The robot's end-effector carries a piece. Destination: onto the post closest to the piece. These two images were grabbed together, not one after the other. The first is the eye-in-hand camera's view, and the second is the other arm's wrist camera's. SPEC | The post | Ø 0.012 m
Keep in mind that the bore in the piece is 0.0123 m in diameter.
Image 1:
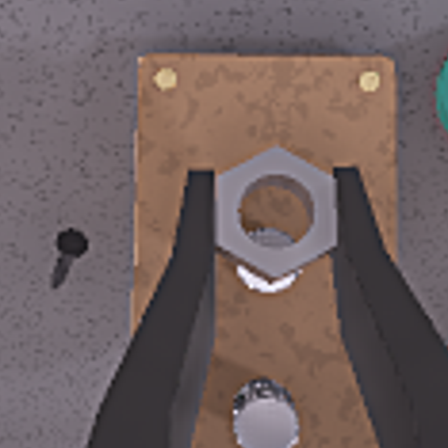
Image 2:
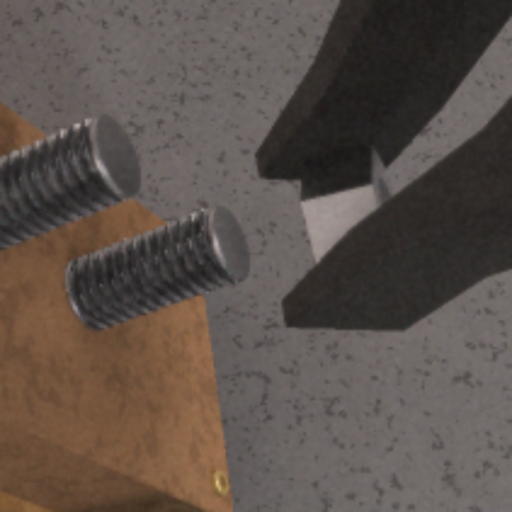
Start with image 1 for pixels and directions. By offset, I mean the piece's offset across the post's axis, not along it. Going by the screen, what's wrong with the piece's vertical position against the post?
It's high
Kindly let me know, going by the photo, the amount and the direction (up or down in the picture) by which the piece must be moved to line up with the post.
Down, 7 mm
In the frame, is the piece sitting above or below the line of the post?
Above
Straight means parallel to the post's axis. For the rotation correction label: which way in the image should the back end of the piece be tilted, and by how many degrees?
Left, 2°
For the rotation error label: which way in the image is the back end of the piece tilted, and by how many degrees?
Right, 2°
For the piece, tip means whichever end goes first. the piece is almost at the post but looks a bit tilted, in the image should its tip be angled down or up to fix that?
its tip should be angled up.
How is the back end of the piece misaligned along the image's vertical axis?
Tilted up
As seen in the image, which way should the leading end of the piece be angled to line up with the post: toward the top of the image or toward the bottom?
top
